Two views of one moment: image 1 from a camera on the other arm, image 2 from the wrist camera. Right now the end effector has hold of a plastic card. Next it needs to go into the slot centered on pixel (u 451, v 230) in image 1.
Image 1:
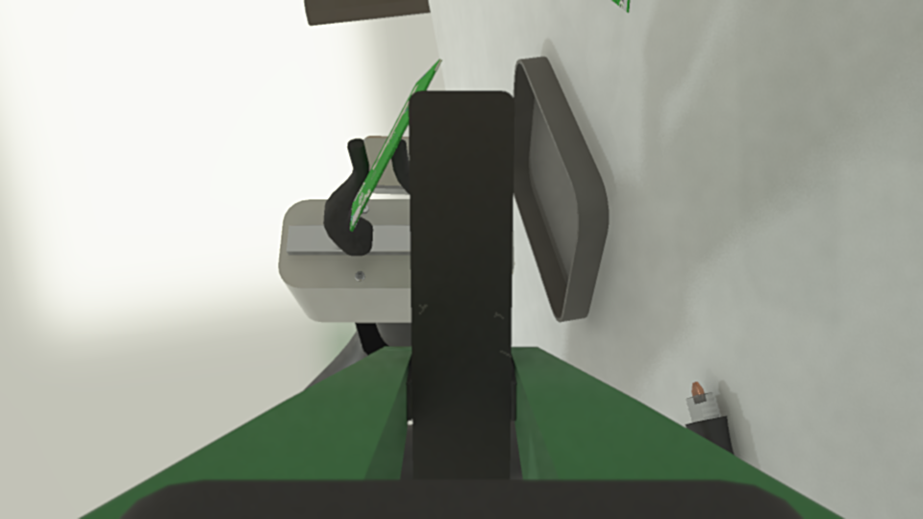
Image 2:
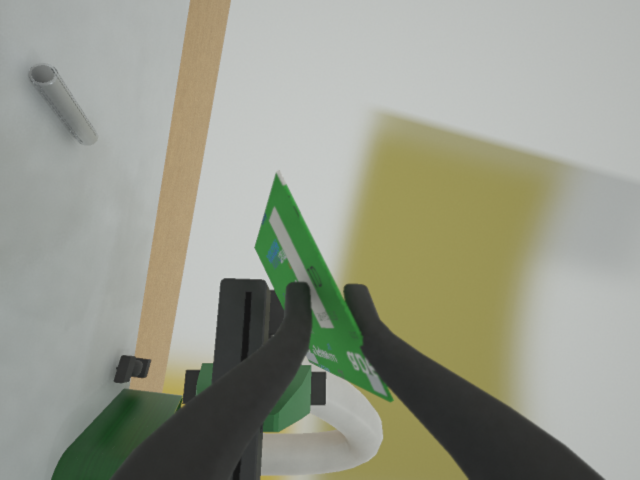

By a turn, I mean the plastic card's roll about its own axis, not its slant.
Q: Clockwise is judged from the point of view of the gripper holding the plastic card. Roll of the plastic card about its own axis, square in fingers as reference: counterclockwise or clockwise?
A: Counterclockwise

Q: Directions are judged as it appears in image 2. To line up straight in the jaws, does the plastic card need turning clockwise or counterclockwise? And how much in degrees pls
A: 29 degrees clockwise
